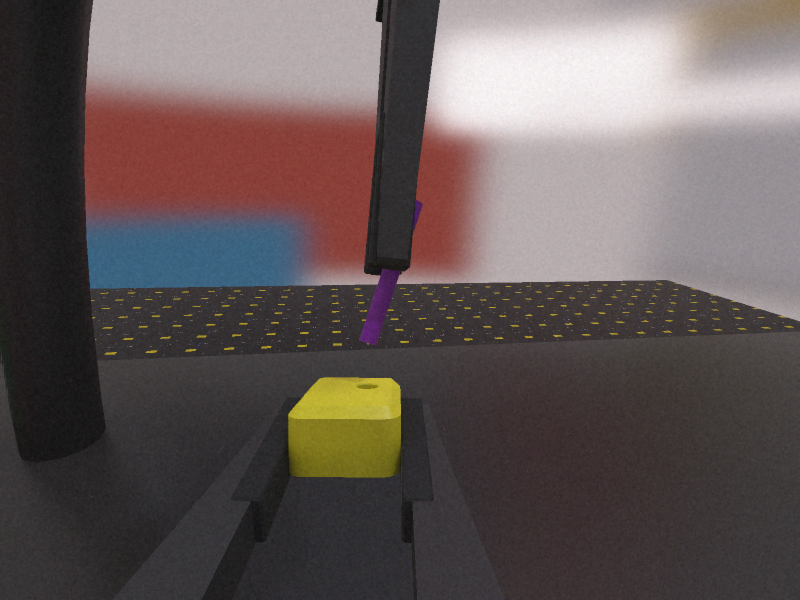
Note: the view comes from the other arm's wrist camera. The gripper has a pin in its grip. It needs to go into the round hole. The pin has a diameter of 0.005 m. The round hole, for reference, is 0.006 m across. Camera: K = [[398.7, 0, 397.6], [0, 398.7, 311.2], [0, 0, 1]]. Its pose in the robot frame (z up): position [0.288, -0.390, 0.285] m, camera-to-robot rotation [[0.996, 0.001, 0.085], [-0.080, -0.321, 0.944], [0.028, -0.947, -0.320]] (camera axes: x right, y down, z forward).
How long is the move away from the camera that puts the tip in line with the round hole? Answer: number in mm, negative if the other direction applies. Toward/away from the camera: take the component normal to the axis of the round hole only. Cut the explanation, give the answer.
-1.3

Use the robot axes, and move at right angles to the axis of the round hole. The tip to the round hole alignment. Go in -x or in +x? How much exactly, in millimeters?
0.0 mm

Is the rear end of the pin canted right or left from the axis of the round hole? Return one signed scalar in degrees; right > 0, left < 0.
18

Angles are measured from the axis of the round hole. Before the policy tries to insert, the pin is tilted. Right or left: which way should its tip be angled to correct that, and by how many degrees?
Right, 18 degrees

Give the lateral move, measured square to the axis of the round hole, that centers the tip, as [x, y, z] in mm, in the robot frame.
[0.0, -1.2, 0.3]

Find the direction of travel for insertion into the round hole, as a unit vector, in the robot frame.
[0.00, -0.26, -0.97]
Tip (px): (367, 342)
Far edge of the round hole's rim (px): (367, 383)
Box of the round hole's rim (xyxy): [356, 383, 378, 388]
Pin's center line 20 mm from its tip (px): (390, 275)
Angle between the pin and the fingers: 14°
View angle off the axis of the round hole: 76°
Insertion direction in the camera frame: [-0.01, 1.00, 0.06]
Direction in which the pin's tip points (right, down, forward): [-0.32, 0.95, -0.02]
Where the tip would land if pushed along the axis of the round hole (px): (367, 384)
